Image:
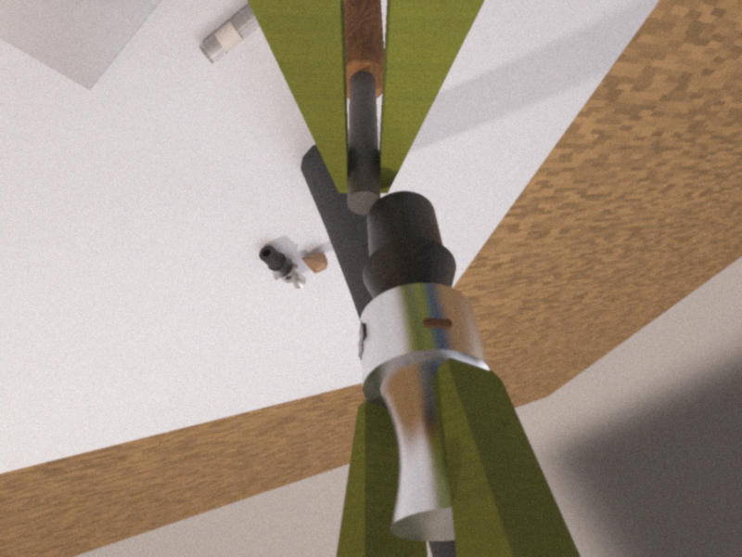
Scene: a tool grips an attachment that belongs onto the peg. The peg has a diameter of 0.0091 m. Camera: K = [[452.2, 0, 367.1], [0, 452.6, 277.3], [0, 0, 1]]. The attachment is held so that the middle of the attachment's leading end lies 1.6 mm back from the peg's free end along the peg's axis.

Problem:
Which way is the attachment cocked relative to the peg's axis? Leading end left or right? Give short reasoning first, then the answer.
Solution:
Leading end at (401, 218)
50 mm back along its center line: (424, 376)
If it were straight, that would be at (414, 393)
The difference has a component of 9.6 px right
At about 4.84 px/mm, that's 9.6 / 4.84 = 2.0 mm
Its rear end leans asin(2.0 / 50) = 2° that way, so its leading end points left
So: left
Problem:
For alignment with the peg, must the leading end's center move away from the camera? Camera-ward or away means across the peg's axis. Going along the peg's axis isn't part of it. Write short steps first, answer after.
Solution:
Leading end at (401, 218), peg at (364, 203)
Gap along the axis ≈ 1.6 mm
Pushed straight on, it lands at (400, 214)
Its miss has a component of 12.8 px away from the camera
Scale that way ≈ 2.52 px/mm
Offset = 12.8 / 2.52 = 5.1 mm
So: no
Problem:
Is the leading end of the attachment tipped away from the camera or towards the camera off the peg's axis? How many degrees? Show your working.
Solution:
If it were straight, the attachment would be seen about 48° from end-on
It's seen about 39° from end-on
Its rear end leans 48 - 39 = 9° towards the camera, so its leading end points away from the camera
So: away, 9 degrees
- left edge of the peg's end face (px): (347, 204)
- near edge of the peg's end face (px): (363, 191)
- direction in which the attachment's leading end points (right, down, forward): [-0.04, -0.72, 0.69]
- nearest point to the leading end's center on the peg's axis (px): (364, 207)
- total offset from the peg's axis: 11.2 mm
